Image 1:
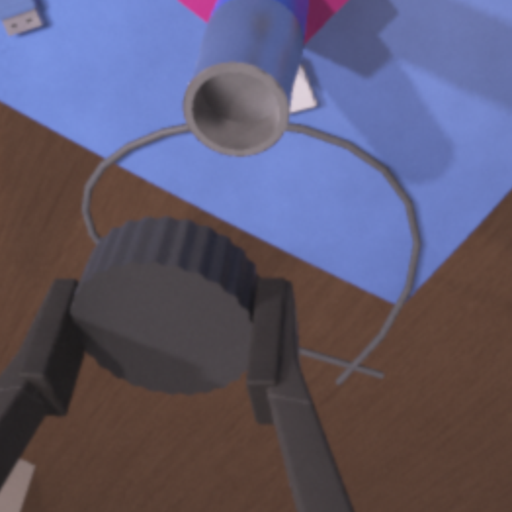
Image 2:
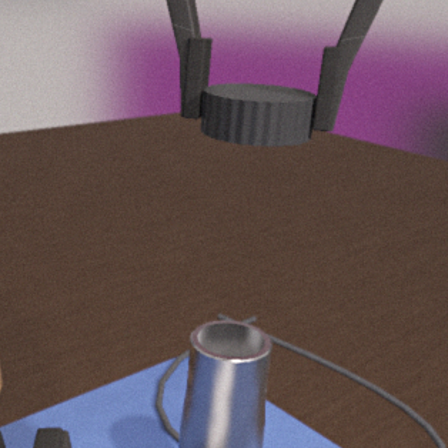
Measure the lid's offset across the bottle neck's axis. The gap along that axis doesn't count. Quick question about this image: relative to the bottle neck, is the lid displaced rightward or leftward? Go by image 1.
It's displaced leftward.

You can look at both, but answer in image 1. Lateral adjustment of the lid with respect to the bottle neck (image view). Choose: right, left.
Right

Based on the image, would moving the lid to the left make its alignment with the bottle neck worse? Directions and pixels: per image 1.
Yes

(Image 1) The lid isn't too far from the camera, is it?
No, it isn't.

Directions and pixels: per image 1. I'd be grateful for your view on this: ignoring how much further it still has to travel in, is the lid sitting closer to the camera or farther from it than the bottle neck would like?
closer

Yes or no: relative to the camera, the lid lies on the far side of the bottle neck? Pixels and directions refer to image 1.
No
